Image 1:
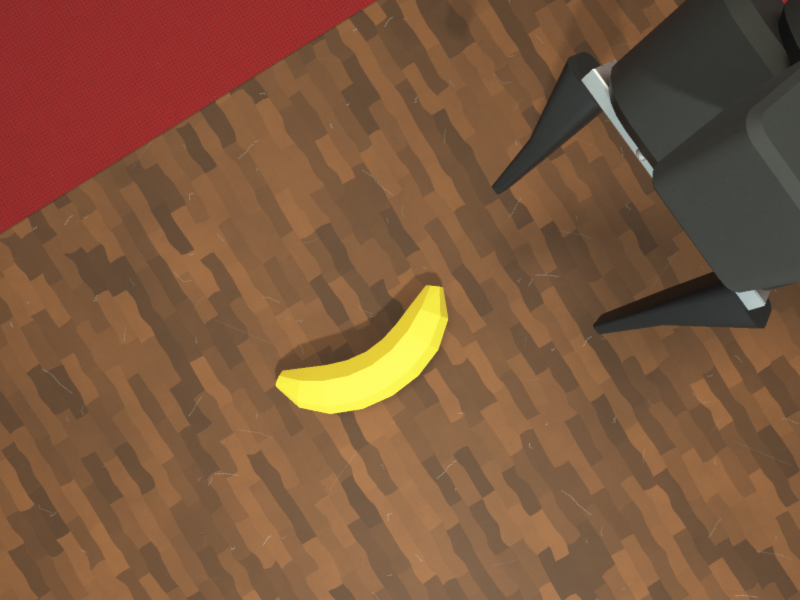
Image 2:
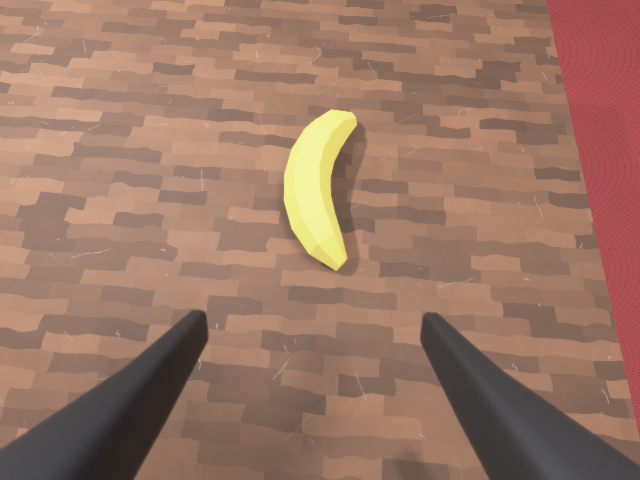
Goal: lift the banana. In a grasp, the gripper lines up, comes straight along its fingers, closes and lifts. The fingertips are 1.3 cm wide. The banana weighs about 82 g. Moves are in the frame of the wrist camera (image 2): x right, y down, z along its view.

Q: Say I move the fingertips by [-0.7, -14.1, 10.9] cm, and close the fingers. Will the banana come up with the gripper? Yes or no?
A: No

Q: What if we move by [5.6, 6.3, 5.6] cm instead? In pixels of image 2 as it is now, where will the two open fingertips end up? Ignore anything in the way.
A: [349, 411] and [489, 411]

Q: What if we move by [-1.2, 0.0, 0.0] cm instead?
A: [175, 325] and [389, 327]

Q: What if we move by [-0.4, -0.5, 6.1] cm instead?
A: [241, 285] and [377, 286]

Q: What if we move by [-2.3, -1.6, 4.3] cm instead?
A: [193, 270] and [346, 271]
